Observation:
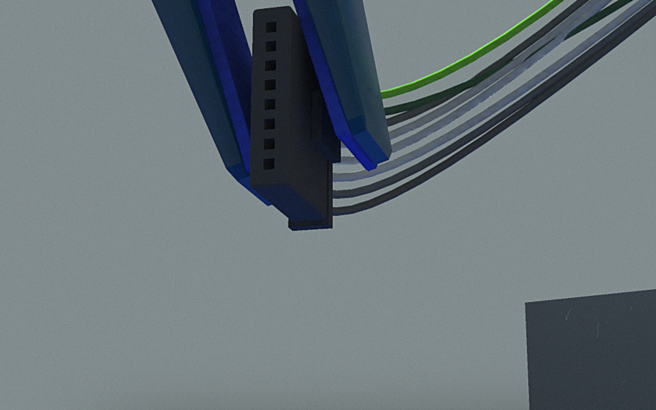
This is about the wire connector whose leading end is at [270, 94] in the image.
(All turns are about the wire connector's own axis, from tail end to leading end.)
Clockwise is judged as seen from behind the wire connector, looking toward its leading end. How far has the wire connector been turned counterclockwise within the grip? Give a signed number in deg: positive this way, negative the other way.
+17
